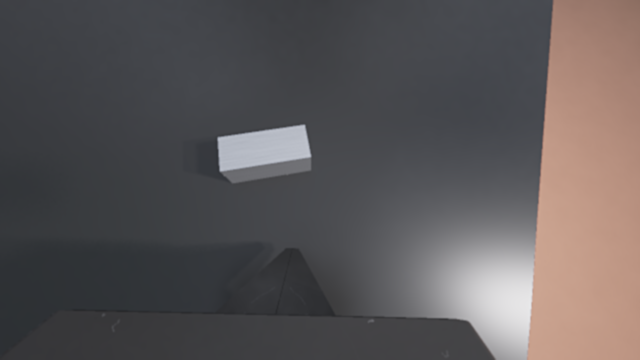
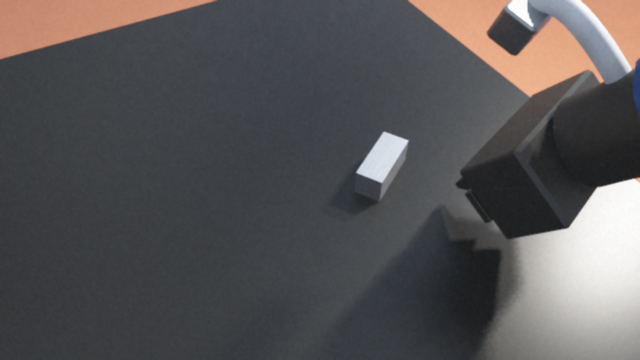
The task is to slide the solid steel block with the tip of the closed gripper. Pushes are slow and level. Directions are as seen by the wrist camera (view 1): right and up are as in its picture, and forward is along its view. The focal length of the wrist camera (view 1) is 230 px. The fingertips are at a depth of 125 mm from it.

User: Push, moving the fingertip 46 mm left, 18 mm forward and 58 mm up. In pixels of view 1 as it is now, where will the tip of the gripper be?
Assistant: (222, 147)

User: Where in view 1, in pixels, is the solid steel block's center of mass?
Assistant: (267, 155)

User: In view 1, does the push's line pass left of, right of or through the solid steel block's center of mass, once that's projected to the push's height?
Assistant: Left of it

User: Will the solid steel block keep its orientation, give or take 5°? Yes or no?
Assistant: No
